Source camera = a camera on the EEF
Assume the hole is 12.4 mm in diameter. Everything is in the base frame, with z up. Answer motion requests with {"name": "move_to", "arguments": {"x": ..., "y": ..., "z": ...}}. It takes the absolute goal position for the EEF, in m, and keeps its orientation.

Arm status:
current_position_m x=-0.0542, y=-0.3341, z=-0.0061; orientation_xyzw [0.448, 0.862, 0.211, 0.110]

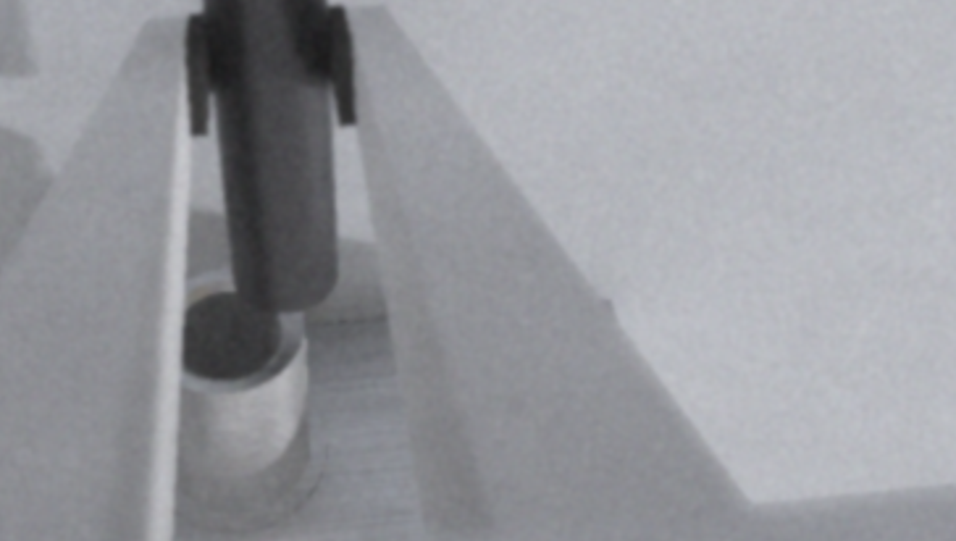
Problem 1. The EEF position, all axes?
x=-0.0542, y=-0.3341, z=-0.0061
